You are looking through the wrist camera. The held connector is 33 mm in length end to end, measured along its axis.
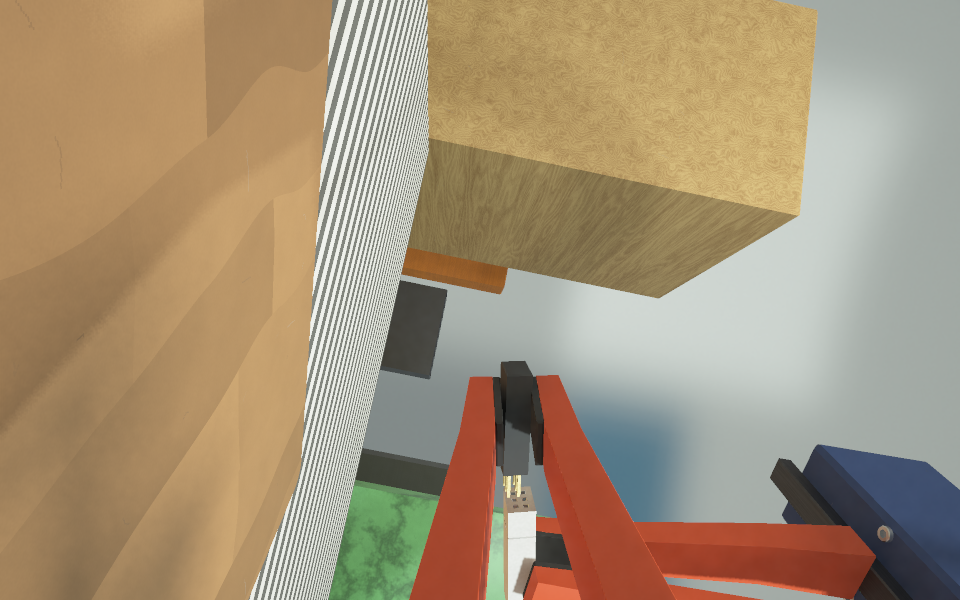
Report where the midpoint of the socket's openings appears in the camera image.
(519,499)
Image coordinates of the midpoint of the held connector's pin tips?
(511,490)
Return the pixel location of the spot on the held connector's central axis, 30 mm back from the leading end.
(516,380)
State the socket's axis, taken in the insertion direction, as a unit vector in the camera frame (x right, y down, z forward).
[0.02, 0.93, 0.37]
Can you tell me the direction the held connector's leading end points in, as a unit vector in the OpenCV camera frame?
[-0.02, 0.96, 0.29]
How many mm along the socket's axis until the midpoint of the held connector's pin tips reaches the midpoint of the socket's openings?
2.8 mm
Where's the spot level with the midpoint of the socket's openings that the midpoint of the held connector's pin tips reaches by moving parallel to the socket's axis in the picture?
(511,499)
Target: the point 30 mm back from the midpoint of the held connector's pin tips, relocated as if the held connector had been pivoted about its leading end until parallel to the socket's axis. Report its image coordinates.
(511,384)
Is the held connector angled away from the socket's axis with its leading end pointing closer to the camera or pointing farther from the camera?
Closer
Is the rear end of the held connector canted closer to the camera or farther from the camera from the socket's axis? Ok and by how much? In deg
Farther, 5°
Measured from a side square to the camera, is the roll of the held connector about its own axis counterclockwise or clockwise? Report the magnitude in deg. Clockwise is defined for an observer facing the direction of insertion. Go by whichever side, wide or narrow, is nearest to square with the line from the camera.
Counterclockwise, 12°
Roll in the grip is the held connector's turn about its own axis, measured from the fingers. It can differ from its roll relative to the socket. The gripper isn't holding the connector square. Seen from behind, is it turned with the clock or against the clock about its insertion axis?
It's turned against the clock.
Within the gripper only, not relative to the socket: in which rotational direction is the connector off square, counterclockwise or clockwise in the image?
Counterclockwise
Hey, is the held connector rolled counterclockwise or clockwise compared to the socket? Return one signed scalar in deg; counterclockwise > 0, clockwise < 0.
3
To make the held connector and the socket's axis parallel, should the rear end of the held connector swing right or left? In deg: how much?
Left, 2°
